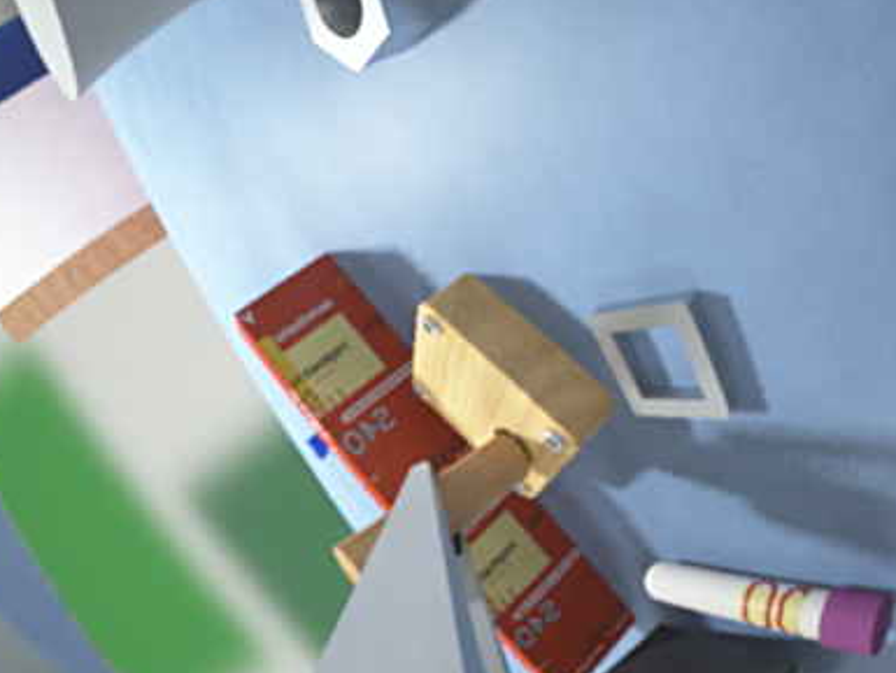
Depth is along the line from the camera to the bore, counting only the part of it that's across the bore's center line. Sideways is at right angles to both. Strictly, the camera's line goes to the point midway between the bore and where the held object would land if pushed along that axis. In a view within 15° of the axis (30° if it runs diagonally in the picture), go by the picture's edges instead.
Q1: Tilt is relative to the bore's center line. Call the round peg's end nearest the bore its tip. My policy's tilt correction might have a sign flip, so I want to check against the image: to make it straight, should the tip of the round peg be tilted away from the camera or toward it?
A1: The tip should be tilted toward the camera.
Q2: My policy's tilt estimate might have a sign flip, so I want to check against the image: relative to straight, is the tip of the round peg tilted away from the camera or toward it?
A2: The tip is tilted away from the camera.
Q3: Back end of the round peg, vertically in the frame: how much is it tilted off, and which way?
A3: 6°, up
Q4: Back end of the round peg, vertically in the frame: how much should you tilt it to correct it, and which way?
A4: 6°, down
